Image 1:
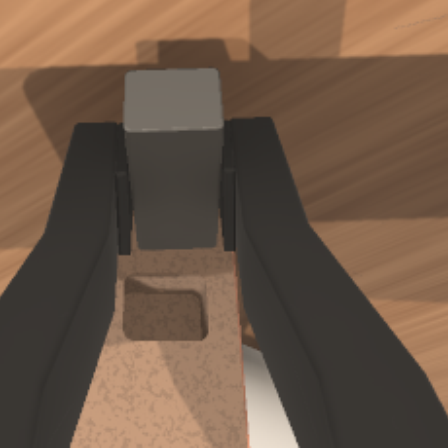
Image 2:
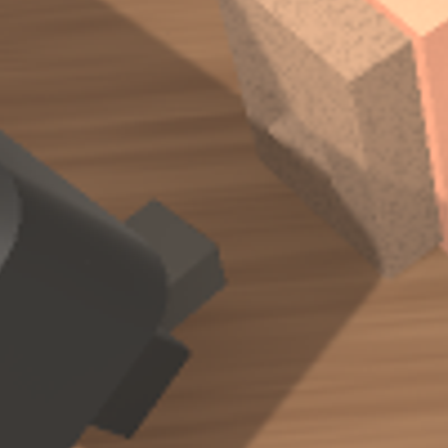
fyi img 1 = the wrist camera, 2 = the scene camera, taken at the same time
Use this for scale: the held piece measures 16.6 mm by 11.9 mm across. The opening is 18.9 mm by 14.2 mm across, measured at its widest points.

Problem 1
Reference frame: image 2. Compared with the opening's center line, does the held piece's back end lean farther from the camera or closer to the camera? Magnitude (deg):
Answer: Closer, 5.8 degrees
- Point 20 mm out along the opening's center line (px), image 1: x=175, y=268
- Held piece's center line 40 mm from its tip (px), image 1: x=173, y=125
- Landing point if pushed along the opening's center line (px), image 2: x=301, y=165
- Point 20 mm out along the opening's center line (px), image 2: x=200, y=199
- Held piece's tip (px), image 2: x=190, y=241
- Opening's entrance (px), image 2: x=294, y=136
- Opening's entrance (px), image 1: x=165, y=306
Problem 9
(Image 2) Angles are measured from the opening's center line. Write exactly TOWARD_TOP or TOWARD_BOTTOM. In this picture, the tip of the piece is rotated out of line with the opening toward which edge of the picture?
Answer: TOWARD_TOP
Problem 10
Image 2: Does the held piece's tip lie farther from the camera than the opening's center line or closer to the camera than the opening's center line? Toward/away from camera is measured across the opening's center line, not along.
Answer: Farther
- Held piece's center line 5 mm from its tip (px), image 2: x=168, y=259
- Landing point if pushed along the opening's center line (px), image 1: x=165, y=268
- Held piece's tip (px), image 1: x=176, y=221
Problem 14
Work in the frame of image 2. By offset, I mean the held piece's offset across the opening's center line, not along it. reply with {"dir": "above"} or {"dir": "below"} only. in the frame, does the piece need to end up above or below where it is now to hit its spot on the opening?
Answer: {"dir": "above"}
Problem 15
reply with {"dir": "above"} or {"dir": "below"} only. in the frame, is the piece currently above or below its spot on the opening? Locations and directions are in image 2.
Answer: {"dir": "below"}
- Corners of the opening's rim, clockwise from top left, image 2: x=255, y=79, x=322, y=140, x=333, y=192, x=268, y=132
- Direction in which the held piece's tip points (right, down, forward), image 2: [0.65, -0.58, 0.49]
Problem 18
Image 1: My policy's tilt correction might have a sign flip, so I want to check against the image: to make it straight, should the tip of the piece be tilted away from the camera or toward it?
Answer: The tip should be tilted toward the camera.
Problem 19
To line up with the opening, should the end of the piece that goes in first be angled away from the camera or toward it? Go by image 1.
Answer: toward
